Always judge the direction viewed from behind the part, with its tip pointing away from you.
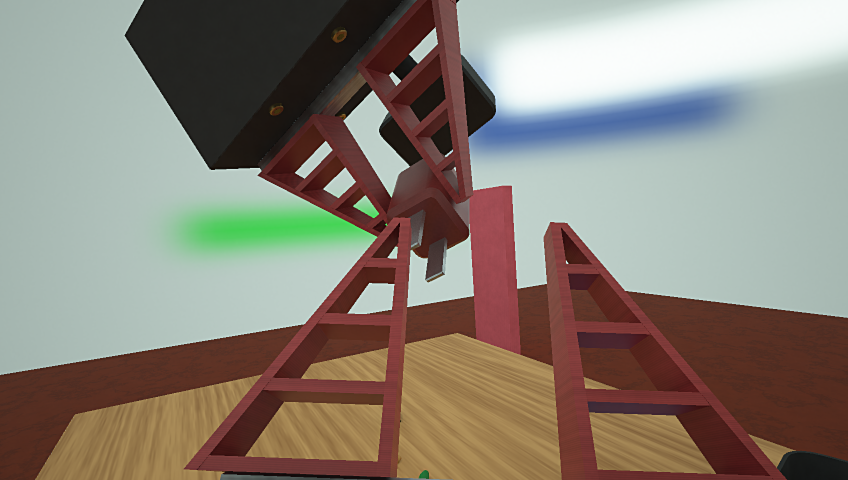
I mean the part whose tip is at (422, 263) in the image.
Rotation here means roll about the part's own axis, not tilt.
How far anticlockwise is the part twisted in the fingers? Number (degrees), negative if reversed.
+9
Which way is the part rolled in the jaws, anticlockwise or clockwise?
Anticlockwise
